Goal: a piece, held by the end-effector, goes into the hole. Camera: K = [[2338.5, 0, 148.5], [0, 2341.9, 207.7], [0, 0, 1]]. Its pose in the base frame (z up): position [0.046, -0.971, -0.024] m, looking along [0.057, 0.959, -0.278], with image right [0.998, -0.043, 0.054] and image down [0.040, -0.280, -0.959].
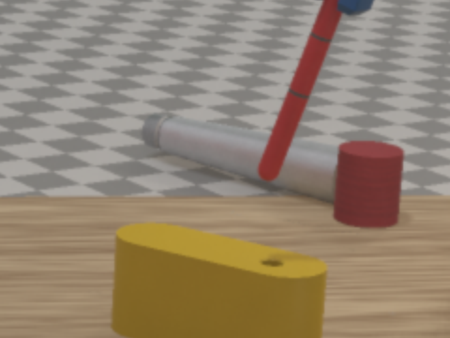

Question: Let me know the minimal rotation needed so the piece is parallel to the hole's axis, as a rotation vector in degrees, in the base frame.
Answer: [-5, -16, 0]
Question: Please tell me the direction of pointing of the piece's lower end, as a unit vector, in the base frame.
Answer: [-0.28, 0.08, -0.96]
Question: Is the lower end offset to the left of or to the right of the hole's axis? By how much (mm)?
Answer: Left, 3 mm
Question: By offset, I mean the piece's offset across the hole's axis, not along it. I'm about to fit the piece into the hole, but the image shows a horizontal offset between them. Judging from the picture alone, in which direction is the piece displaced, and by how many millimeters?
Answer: Left, 3 mm.
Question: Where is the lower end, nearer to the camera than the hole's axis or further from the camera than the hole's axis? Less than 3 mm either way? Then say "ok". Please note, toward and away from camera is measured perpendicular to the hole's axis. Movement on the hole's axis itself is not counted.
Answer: ok
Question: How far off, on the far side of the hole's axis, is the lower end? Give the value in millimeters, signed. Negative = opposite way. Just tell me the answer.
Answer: 2
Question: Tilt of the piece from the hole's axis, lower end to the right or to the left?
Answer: Left
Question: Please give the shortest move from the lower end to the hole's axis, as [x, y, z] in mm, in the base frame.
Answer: [2.9, -2.1, 0.0]
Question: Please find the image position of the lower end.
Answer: (264, 179)
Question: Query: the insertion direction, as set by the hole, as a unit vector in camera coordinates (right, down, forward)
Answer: [-0.05, 0.96, 0.28]
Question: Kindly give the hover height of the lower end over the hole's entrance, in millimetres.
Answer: 20 mm
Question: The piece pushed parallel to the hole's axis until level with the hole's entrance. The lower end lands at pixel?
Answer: (259, 259)
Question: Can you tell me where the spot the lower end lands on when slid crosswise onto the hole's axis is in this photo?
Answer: (277, 182)
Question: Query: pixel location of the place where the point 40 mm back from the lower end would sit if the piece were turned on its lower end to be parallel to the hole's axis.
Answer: (276, 14)
